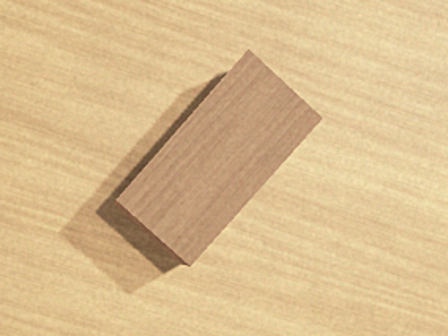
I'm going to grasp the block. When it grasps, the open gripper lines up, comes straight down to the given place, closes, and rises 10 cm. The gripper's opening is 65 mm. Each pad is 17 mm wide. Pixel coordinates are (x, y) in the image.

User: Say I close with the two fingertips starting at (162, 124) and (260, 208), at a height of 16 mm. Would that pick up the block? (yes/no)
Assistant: yes
